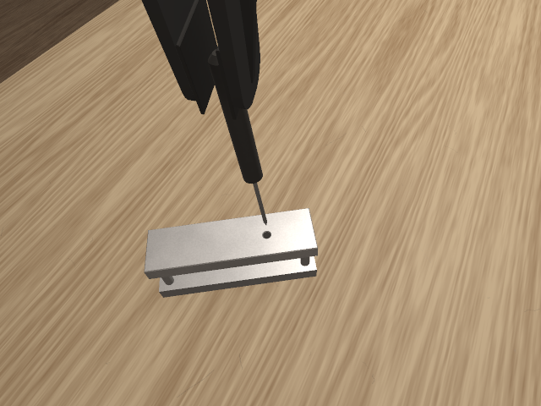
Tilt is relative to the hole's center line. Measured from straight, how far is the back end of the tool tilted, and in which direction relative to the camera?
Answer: 4°, away from the camera

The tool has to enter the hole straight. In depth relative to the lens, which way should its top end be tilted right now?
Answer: Toward the lens

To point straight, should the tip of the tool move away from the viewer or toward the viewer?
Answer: away

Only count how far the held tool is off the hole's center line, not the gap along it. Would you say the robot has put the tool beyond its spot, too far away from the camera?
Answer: Yes

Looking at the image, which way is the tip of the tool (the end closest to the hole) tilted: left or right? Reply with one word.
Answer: right
